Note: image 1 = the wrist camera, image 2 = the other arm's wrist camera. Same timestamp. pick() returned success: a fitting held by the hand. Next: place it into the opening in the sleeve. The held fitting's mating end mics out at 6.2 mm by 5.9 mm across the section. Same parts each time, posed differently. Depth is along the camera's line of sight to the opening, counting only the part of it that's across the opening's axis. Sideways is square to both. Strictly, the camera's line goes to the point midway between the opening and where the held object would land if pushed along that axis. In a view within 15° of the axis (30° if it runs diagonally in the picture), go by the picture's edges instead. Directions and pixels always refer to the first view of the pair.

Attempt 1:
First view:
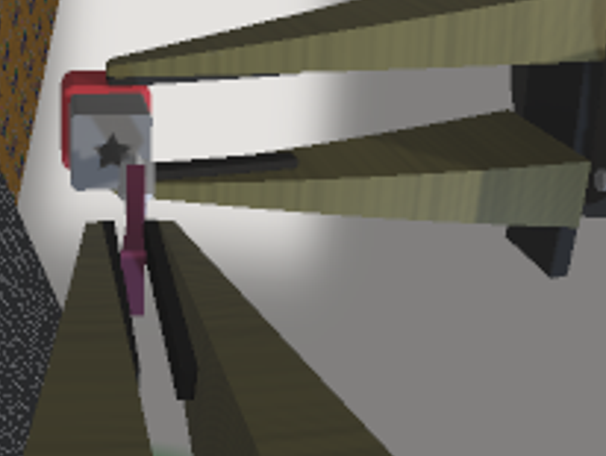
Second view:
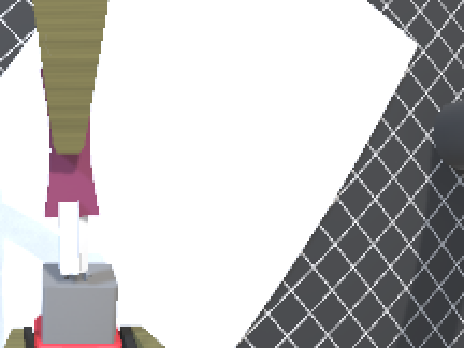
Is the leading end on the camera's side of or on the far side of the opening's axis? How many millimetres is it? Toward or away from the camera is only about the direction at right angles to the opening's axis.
far side, 2.7 mm
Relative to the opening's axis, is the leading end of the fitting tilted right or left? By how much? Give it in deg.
right, 7°
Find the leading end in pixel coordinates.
(137, 165)

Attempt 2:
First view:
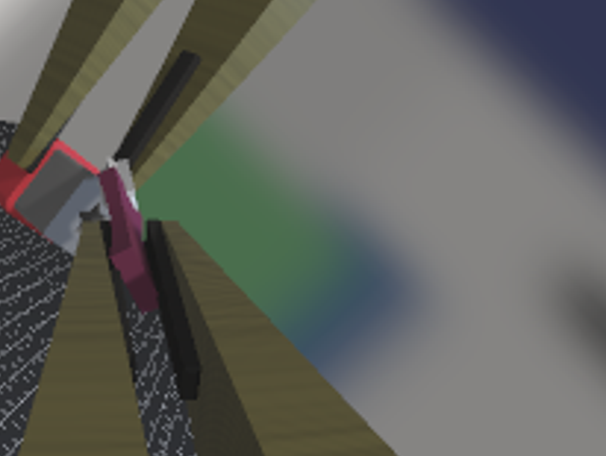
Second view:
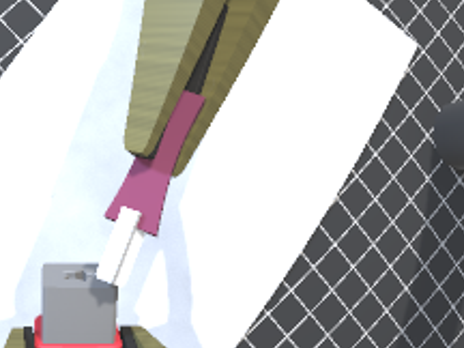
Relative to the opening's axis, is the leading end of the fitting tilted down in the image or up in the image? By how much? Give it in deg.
up, 17°
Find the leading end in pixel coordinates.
(114, 169)

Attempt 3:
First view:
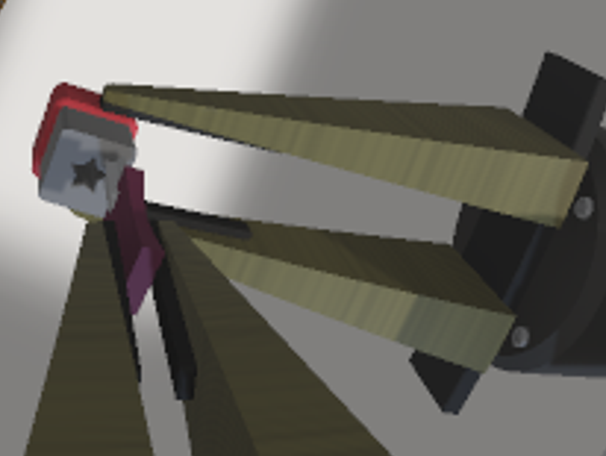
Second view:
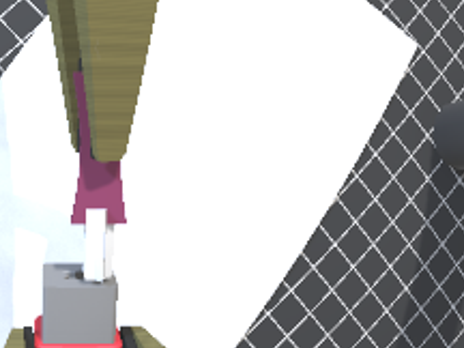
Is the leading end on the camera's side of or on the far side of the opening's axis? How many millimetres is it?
camera's side, 0.6 mm
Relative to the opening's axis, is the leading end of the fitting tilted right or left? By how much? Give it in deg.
0°
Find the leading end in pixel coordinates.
(117, 169)
